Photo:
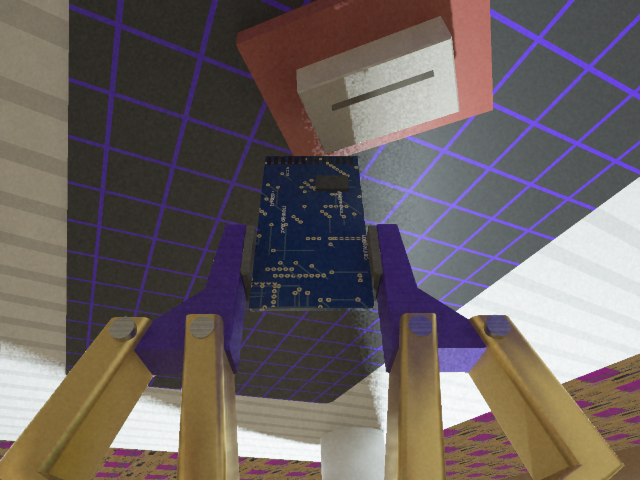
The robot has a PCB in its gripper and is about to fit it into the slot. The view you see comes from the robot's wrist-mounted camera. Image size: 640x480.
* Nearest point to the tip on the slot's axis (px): (381, 92)
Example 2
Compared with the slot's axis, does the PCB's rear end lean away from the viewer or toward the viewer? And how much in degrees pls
1 deg toward
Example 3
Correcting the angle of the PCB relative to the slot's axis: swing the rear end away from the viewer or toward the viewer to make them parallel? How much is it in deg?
1 deg away
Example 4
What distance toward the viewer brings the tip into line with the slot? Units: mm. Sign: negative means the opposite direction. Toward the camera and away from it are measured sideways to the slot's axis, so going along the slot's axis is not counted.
17.1
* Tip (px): (311, 157)
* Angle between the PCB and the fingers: 0 deg
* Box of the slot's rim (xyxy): [330, 69, 434, 111]
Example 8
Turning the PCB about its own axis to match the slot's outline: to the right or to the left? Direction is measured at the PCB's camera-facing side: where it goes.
Left
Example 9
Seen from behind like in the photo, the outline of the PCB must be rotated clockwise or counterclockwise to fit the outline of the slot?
counterclockwise
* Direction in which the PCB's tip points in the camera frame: [-0.01, -0.77, 0.64]
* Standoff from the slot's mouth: 0.7 mm
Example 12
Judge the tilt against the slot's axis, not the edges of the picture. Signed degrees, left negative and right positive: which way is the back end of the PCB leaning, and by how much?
-2°
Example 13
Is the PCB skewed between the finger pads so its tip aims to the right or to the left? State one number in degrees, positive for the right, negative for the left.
0
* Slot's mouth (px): (381, 91)
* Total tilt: 2 deg
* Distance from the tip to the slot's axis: 27.9 mm
